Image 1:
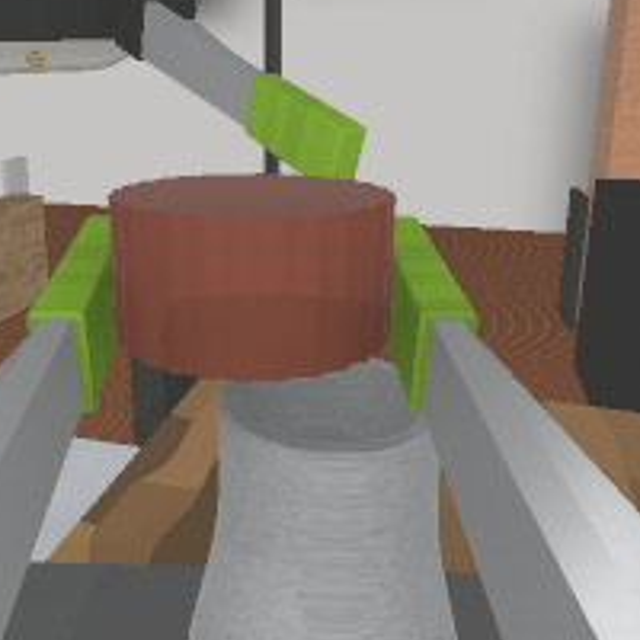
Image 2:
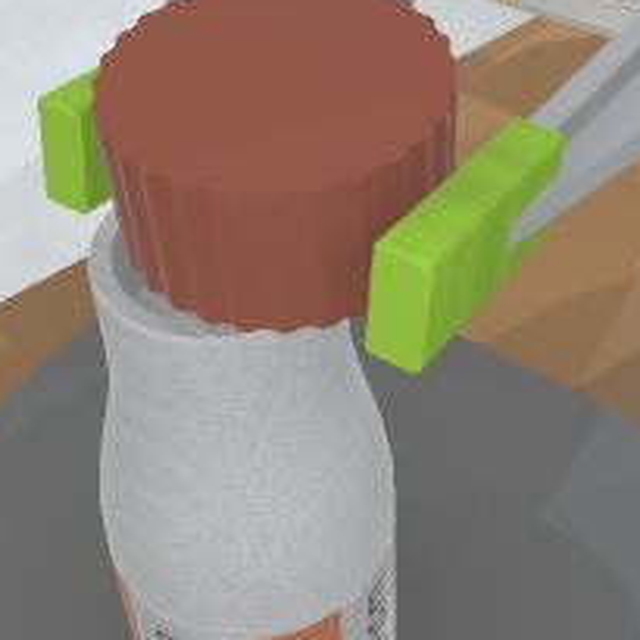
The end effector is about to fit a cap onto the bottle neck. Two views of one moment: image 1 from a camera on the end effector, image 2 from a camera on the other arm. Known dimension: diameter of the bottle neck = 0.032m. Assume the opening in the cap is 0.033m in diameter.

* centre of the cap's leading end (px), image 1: (252, 324)
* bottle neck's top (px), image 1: (329, 394)
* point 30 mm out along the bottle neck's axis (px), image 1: (335, 189)
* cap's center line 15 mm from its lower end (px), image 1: (252, 219)
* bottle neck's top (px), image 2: (216, 243)
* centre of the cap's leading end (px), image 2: (287, 206)
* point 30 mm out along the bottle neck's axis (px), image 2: (189, 39)
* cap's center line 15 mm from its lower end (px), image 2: (276, 101)
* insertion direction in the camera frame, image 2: [0.04, 0.75, 0.66]
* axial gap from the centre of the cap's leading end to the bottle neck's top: 10.9 mm
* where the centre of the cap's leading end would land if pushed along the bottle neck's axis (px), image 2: (292, 274)
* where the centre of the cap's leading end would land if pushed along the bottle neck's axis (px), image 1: (252, 396)
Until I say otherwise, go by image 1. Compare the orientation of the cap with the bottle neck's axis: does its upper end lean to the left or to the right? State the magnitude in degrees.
0 degrees
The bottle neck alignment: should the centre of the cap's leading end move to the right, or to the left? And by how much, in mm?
right, 11.0 mm
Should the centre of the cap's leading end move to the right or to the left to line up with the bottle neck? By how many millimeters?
right, 11.0 mm
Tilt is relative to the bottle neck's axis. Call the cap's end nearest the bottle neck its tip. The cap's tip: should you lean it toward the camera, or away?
away
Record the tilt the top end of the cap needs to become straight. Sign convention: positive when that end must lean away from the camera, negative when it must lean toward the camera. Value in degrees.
-2°
